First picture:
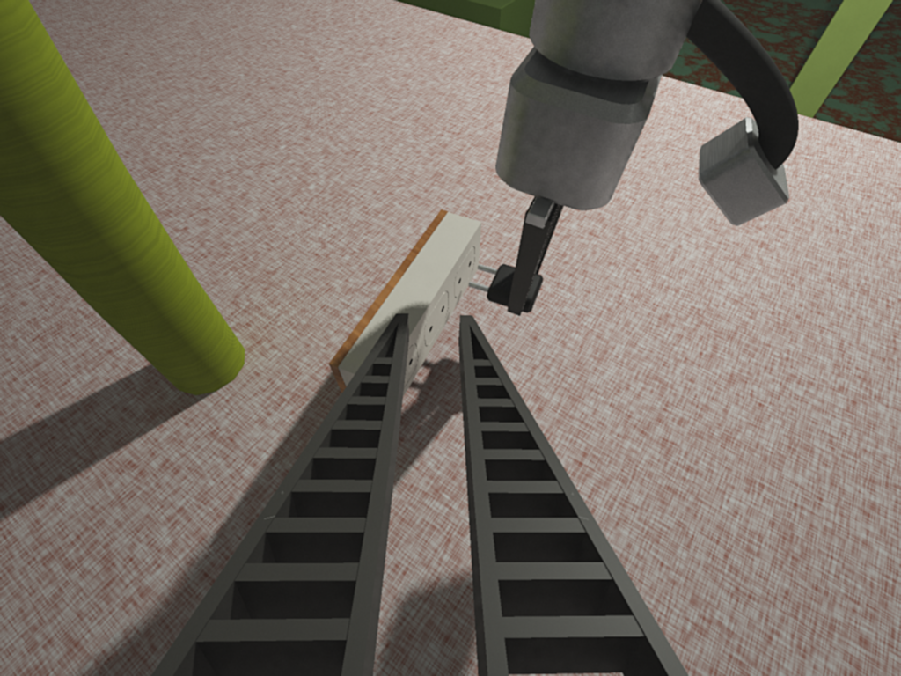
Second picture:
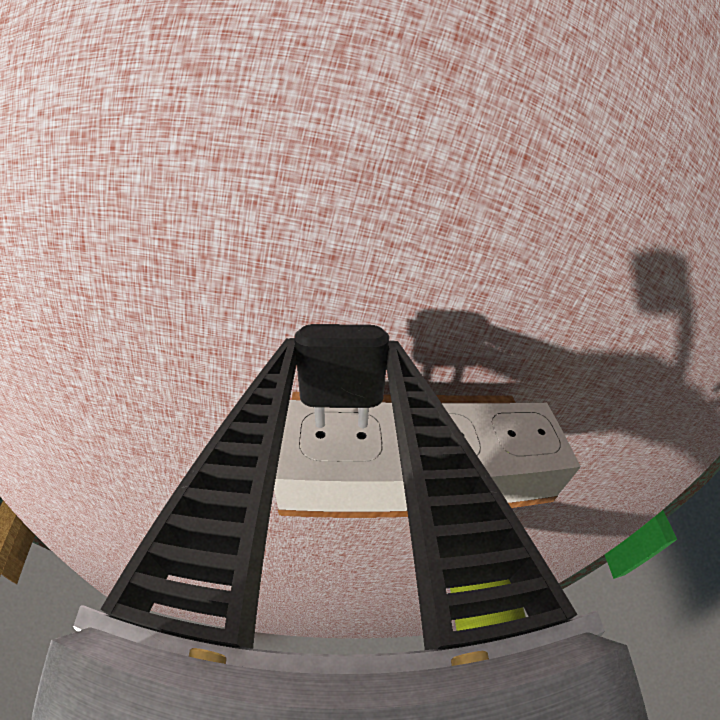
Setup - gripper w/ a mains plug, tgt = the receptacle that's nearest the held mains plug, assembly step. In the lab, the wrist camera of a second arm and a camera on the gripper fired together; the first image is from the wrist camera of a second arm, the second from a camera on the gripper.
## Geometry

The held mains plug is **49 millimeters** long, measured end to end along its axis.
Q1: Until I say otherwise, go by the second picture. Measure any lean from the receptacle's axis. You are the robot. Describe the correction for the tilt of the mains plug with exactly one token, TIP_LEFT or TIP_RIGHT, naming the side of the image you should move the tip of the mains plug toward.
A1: TIP_LEFT

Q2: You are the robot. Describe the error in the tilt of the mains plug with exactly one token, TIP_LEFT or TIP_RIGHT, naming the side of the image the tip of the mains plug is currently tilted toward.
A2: TIP_RIGHT

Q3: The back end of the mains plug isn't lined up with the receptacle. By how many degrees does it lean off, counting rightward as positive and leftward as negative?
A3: -2°
